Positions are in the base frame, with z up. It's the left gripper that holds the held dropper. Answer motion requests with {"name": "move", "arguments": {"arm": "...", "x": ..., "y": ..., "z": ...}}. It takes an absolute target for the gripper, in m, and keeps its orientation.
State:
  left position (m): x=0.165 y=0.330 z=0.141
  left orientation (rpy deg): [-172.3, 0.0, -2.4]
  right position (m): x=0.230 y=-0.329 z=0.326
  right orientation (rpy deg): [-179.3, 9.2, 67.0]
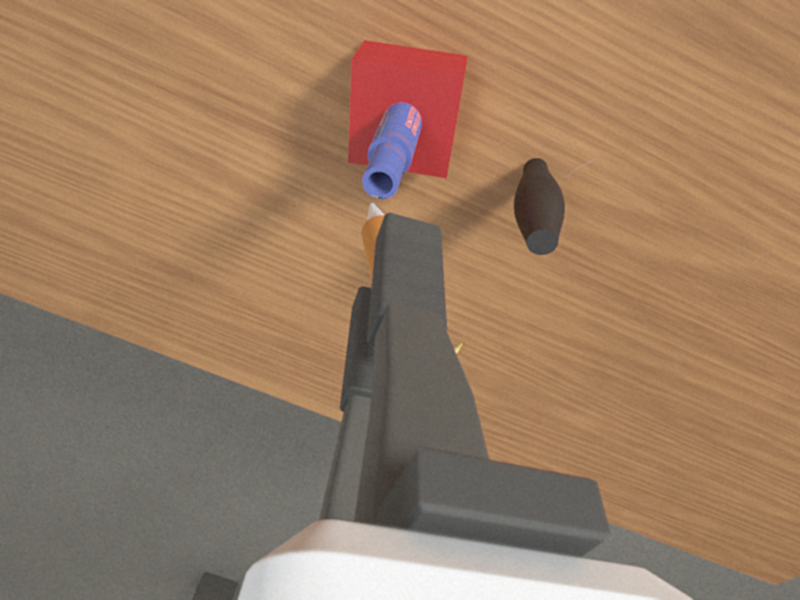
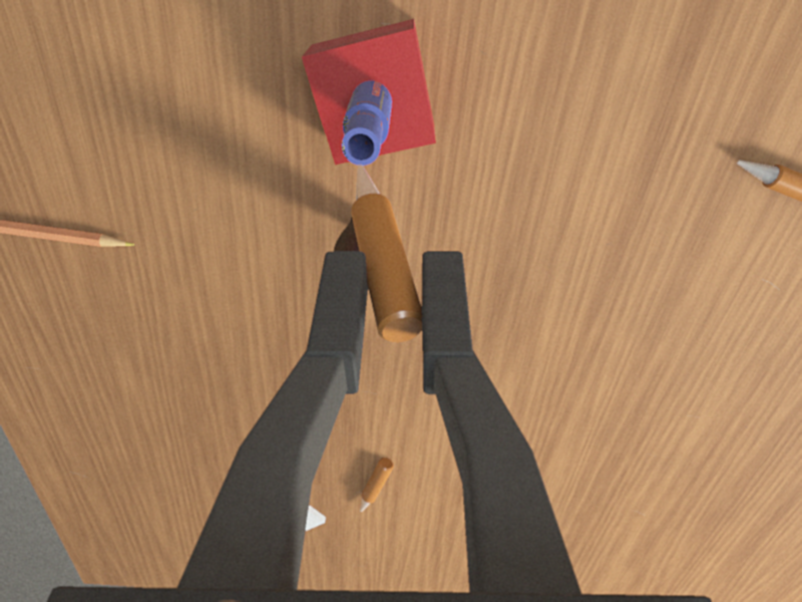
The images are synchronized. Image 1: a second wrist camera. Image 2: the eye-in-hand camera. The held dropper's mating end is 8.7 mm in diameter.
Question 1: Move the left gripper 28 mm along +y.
{"name": "move", "arguments": {"arm": "left", "x": 0.165, "y": 0.358, "z": 0.141}}
